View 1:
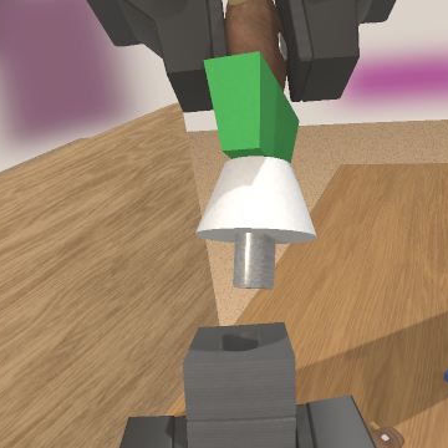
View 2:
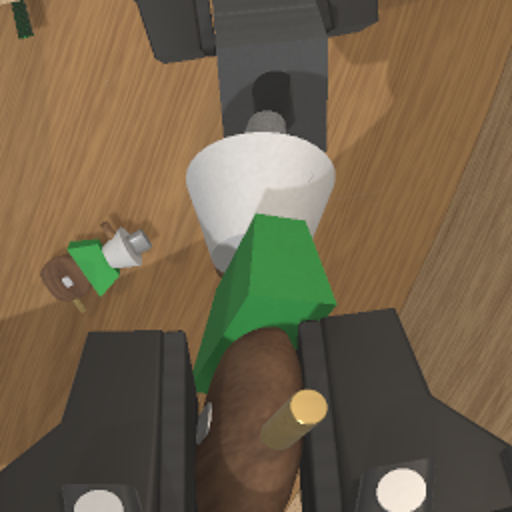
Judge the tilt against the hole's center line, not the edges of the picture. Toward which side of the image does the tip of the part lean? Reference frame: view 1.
Left
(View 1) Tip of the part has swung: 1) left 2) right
1
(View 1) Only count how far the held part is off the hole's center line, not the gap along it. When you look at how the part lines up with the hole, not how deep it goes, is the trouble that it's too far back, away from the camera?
No
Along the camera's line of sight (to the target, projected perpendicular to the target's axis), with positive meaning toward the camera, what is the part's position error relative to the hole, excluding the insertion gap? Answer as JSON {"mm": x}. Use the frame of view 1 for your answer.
{"mm": 2}
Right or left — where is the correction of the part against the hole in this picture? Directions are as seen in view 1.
Left
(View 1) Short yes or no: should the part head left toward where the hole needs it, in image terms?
Yes
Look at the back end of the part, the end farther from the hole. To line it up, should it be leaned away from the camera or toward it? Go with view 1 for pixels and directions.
Toward it
